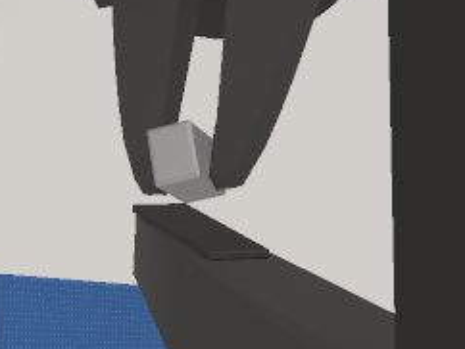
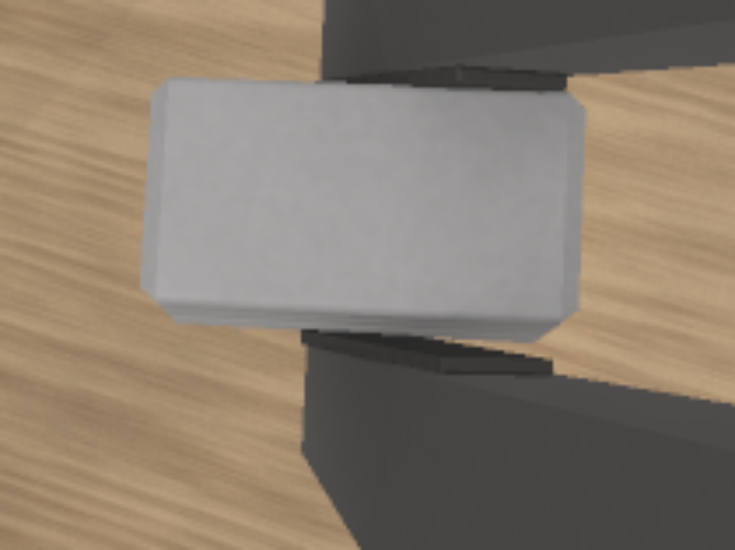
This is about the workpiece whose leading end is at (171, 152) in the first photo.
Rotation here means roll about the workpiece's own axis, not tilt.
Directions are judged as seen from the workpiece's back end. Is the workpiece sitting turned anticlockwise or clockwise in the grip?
clockwise
